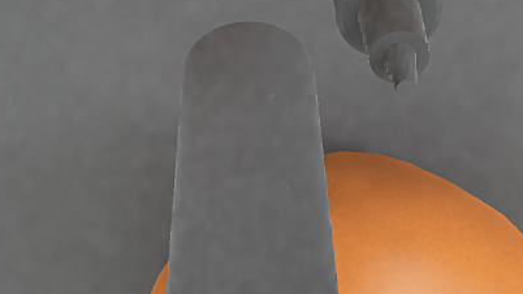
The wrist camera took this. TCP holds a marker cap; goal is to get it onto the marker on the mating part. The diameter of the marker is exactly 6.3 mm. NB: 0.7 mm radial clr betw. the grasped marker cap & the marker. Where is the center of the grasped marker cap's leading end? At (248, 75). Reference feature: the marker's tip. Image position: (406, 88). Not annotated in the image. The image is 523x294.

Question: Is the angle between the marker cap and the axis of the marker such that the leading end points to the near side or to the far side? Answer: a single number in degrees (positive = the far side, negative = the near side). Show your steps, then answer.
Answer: If it were straight, the marker cap would be seen about 33° from end-on
It's seen about 35° from end-on
Its rear end leans 35 - 33 = 2° to the far side, so its leading end points to the near side
=> -2
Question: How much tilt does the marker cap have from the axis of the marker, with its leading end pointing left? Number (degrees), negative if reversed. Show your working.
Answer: Leading end at (248, 75)
20 mm back along its center line: (251, 235)
If it were straight, that would be at (248, 228)
The difference has a component of 1.7 px right
At about 14.1 px/mm, that's 1.7 / 14.1 = 0.1 mm
Its rear end leans asin(0.1 / 20) = 0° that way
=> 0
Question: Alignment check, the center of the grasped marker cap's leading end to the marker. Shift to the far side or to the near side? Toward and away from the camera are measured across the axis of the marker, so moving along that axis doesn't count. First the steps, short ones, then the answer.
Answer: Leading end at (248, 75), marker at (406, 88)
Gap along the axis ≈ 0.3 mm
Pushed straight on, it lands at (248, 74)
Its miss has a component of 33.1 px to the near side
Scale that way ≈ 9.53 px/mm
Offset = 33.1 / 9.53 = 3.5 mm
=> Far side
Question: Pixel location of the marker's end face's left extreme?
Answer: (396, 90)
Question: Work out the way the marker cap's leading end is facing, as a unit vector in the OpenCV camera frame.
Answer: [-0.06, -0.59, 0.81]
